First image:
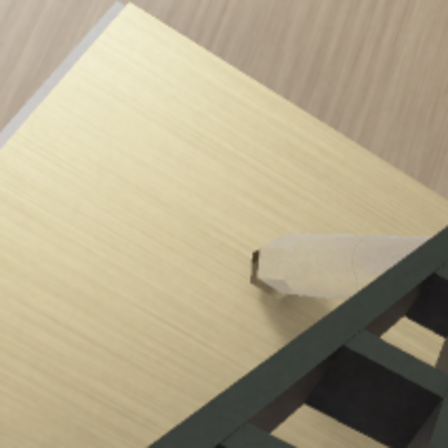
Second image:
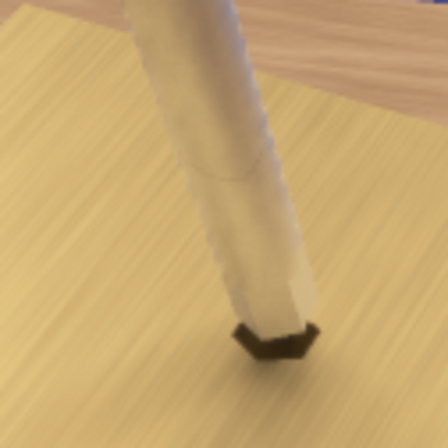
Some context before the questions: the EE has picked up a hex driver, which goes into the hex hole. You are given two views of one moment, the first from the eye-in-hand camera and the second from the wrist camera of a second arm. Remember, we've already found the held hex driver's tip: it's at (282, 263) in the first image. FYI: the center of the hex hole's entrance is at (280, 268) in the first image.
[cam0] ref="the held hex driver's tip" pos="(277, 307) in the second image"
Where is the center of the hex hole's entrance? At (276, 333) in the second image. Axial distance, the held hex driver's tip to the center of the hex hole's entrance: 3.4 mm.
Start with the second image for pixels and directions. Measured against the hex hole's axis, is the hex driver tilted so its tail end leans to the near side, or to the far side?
Near side
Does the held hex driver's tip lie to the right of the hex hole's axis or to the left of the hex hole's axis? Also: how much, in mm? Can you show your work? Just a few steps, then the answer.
Tip at (277, 307), hex hole at (276, 333)
Gap along the axis ≈ 3.4 mm
Pushed straight in, it lands at (276, 332)
Its miss has a component of 0.4 px right
Scale that way ≈ 9.98 px/mm
Offset = 0.4 / 9.98 = 0.0 mm
Answer: 0.0 mm
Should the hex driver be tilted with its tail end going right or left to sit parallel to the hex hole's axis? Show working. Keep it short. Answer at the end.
Tip at (277, 307)
30 mm back along its center line: (219, 131)
If it were straight, that would be at (290, 54)
The difference has a component of 65.9 px left
At about 11.49 px/mm, that's 65.9 / 11.49 = 5.7 mm
Its tail end leans asin(5.7 / 30) = 11° that way, so its tip points right
Answer: Right
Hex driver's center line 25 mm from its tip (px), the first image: (362, 268)
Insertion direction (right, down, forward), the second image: [-0.01, 0.70, 0.71]
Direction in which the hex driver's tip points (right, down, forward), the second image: [0.21, 0.45, 0.87]
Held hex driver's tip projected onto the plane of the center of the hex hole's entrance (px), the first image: (279, 268)
